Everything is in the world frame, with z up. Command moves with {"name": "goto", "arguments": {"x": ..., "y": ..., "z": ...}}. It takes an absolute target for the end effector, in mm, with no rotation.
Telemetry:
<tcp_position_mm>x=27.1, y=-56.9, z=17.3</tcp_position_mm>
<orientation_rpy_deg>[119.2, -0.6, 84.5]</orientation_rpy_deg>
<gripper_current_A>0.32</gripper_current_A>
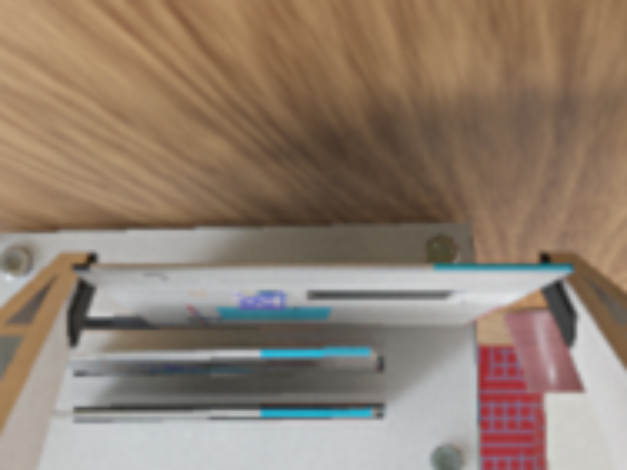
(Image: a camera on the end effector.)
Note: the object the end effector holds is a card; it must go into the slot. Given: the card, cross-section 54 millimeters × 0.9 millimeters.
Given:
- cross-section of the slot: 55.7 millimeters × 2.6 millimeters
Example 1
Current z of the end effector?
17.3
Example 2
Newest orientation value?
[119.2, -0.6, 84.5]
